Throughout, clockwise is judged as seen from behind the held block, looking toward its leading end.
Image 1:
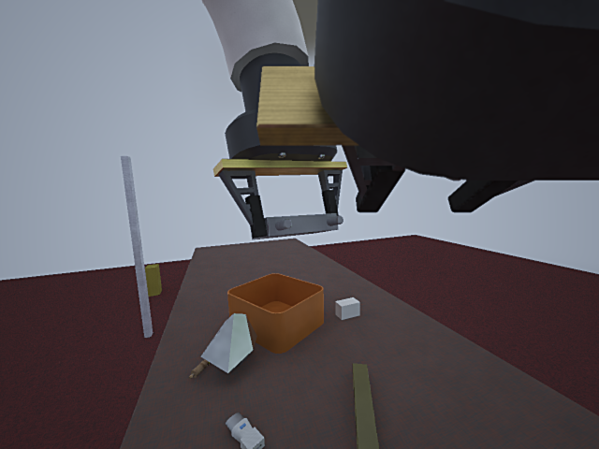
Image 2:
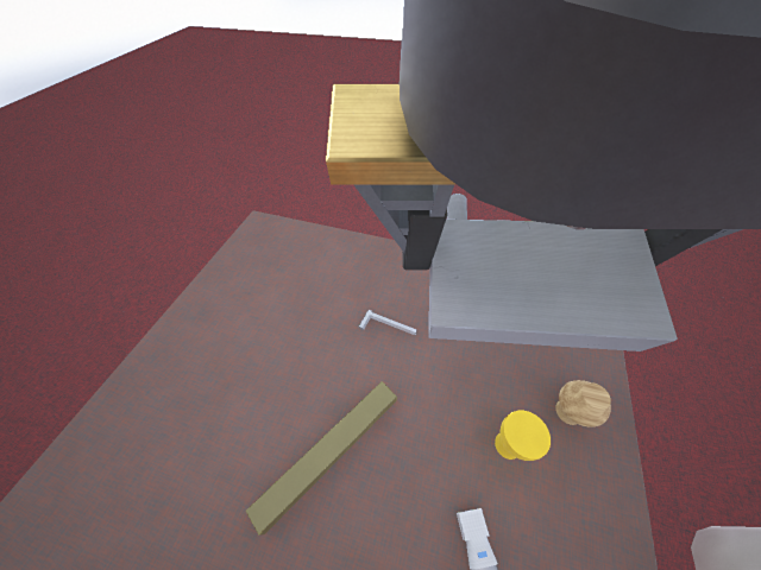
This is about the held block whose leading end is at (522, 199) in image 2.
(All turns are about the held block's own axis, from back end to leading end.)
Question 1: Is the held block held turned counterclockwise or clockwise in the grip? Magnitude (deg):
counterclockwise, 5 degrees
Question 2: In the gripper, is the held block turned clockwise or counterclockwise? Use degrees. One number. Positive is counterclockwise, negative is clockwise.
+5
